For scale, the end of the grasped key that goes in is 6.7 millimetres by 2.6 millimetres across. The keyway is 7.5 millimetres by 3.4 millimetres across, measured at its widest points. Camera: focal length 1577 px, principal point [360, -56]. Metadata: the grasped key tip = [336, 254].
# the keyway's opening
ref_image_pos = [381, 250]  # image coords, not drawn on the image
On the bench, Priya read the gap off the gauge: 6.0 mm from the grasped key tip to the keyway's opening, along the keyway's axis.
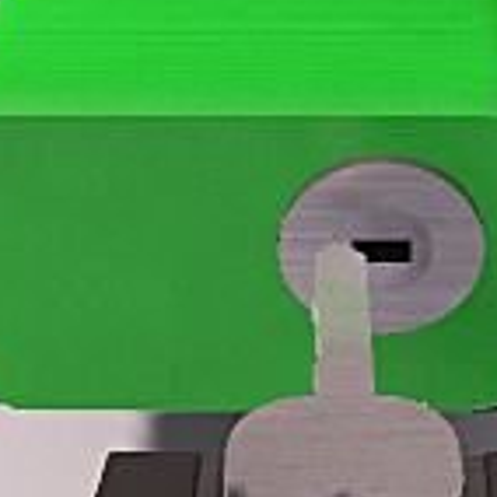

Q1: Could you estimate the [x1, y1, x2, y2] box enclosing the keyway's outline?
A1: [351, 239, 412, 262]
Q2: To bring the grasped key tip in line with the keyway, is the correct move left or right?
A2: Right
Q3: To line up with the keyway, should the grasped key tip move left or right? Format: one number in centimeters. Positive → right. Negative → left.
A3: +0.54
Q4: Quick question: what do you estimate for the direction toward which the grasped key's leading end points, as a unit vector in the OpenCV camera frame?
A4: [-0.03, -0.29, 0.96]
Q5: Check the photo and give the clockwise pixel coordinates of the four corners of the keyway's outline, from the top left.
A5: [351, 239], [412, 239], [411, 262], [351, 262]
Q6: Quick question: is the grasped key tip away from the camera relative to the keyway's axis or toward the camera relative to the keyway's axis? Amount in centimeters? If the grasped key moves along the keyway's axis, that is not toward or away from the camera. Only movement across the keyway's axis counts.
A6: Toward, 0.38 cm
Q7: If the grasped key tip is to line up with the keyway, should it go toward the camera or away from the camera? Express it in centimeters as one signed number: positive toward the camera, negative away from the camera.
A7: -0.38
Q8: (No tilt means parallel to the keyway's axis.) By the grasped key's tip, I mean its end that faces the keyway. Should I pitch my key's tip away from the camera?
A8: No.
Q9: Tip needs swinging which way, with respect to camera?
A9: Toward the camera.
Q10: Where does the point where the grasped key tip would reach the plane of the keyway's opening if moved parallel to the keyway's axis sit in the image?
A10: [337, 224]
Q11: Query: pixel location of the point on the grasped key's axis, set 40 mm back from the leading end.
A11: [342, 457]
